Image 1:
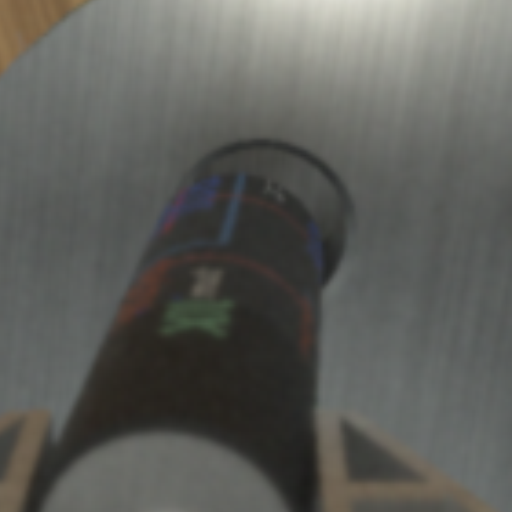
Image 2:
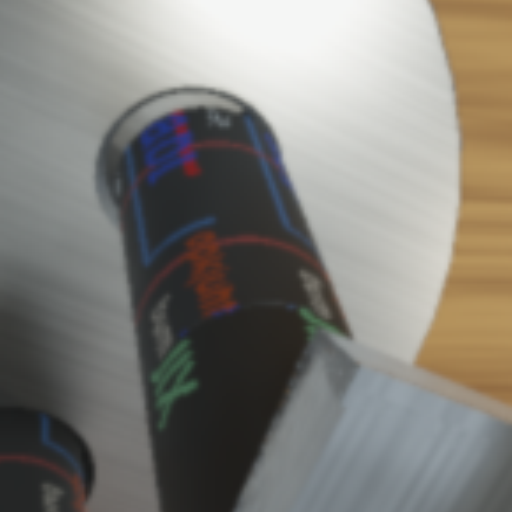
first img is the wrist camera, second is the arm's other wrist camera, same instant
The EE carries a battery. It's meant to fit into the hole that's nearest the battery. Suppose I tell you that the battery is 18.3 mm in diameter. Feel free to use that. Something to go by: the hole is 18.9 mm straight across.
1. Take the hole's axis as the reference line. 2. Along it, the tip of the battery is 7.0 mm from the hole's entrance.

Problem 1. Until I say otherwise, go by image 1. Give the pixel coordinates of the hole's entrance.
x=261, y=234

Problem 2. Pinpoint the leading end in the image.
x=236, y=256

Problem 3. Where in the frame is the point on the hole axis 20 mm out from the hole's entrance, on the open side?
x=250, y=289

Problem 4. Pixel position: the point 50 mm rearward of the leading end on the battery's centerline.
x=189, y=455

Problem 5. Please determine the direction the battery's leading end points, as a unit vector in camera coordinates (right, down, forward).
[0.06, -0.24, 0.97]

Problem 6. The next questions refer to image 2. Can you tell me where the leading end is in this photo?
x=200, y=182

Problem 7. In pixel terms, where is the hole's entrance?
x=190, y=173

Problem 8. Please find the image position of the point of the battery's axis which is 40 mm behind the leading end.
x=255, y=390

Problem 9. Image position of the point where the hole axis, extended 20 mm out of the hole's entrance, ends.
x=213, y=258

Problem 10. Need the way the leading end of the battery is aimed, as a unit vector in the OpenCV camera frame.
[-0.21, -0.46, 0.86]

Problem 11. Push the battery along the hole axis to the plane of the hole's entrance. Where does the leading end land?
x=192, y=155

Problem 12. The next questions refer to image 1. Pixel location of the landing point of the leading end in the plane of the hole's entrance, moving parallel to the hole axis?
x=241, y=239

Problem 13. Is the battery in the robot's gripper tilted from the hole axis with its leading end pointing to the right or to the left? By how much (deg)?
0 degrees

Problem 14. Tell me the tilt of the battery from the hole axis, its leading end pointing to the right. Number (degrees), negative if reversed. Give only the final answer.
0

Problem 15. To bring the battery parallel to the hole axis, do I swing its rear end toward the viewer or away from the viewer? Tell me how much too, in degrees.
toward, 1 degree

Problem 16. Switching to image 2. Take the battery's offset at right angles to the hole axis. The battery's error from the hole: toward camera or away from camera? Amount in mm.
Toward camera, 2.1 mm.

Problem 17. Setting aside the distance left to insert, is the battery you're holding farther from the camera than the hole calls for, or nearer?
Nearer
